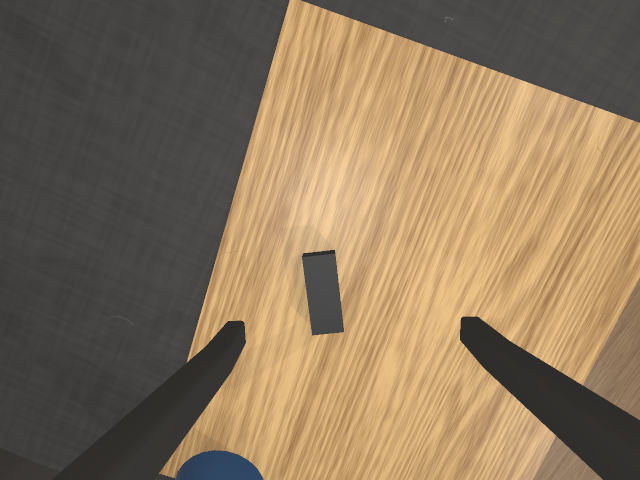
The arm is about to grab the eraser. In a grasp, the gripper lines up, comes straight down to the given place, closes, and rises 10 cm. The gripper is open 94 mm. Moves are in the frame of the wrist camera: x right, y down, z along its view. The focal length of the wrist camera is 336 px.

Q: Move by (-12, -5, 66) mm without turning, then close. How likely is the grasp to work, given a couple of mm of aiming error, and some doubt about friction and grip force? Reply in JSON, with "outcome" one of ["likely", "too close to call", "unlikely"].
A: {"outcome": "too close to call"}
